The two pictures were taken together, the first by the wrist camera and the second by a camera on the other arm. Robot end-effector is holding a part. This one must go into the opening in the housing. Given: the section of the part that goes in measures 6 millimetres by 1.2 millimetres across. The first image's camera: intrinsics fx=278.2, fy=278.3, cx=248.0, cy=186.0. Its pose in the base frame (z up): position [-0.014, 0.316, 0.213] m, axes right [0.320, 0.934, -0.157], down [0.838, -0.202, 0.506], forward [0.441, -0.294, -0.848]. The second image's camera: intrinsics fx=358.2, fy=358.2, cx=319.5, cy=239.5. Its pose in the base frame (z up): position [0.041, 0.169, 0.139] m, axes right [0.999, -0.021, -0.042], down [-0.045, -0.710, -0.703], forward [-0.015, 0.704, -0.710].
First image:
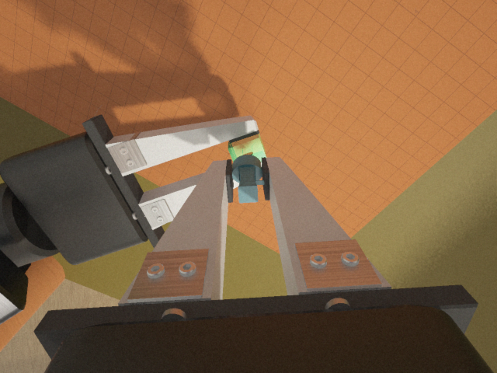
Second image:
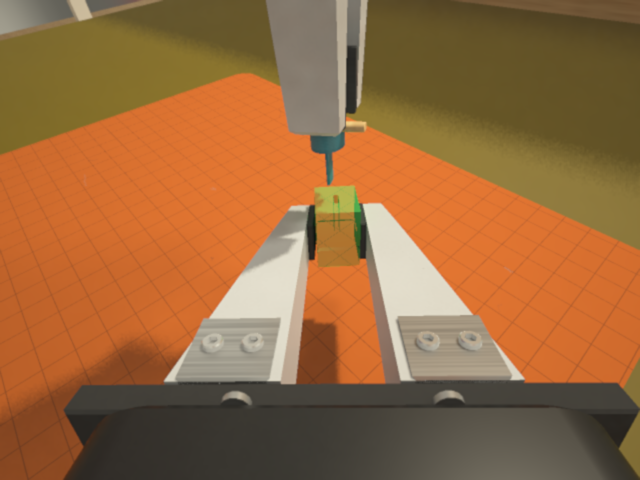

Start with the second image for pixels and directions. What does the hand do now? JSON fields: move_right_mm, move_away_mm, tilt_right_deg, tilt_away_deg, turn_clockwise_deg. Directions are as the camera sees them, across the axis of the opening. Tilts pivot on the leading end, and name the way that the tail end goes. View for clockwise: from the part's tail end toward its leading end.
{"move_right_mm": 1.9, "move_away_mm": 0.4, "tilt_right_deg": 2, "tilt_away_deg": 0, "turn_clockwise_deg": -16}
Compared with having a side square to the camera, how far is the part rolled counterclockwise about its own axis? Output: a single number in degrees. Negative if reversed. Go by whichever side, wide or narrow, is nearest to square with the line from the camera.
-15
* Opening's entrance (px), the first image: (247, 154)
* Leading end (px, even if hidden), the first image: (246, 156)
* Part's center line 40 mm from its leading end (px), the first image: (247, 185)
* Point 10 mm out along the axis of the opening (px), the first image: (248, 160)
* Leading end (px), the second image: (330, 181)
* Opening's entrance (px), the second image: (336, 198)
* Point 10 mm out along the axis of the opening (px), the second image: (335, 172)
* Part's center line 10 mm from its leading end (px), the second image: (328, 154)
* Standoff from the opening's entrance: 6.9 mm
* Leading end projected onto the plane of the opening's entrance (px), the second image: (330, 199)
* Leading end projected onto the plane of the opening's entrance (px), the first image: (246, 152)
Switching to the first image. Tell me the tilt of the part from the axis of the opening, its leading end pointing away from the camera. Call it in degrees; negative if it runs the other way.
+2
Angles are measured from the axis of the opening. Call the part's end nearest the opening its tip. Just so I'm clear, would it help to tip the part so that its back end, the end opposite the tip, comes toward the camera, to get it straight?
No
